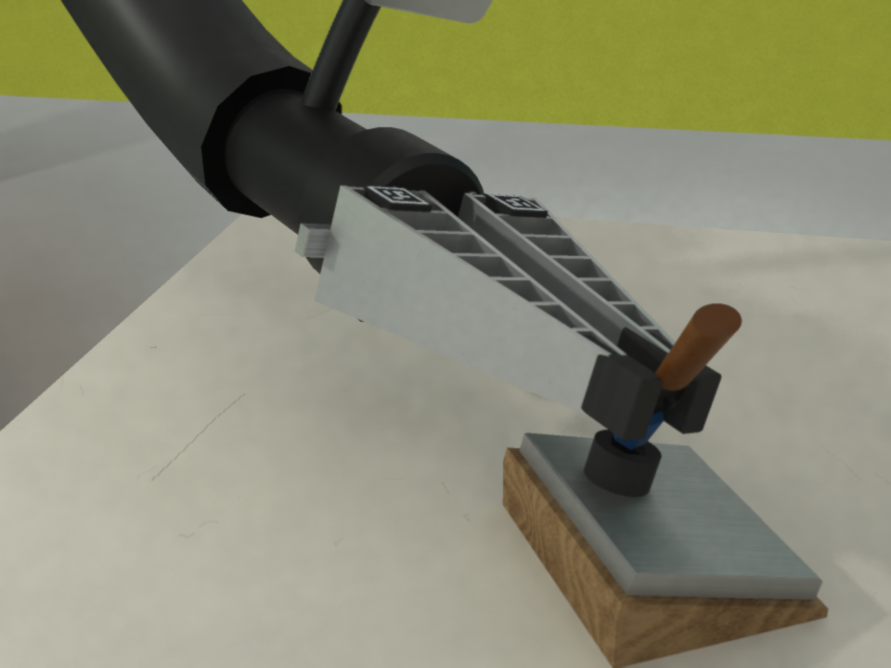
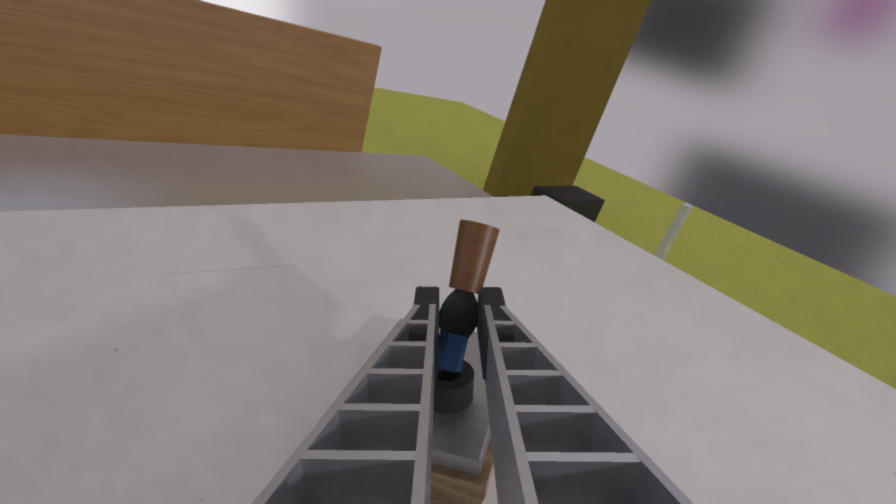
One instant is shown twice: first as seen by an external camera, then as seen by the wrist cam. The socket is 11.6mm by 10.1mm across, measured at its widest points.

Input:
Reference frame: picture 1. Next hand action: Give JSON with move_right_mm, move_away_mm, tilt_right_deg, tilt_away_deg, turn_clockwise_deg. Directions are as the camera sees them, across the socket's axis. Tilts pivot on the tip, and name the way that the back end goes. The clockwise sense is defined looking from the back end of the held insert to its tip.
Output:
{"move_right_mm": 1.0, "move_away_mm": -1.4, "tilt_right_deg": -13, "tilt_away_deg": 28, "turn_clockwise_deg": 22}
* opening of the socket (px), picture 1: (628, 446)
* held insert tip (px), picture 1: (628, 434)
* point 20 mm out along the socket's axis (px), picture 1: (648, 385)
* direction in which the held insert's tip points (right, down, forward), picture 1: [-0.30, 0.58, 0.76]
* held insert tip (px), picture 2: (446, 368)
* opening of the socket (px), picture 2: (447, 372)
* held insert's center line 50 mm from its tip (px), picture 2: (476, 241)
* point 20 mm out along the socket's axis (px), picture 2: (448, 327)
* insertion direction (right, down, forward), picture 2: [-0.01, 0.93, 0.37]
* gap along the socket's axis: 3.0 mm
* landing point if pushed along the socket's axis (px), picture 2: (446, 374)
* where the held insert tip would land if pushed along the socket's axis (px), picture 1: (625, 443)
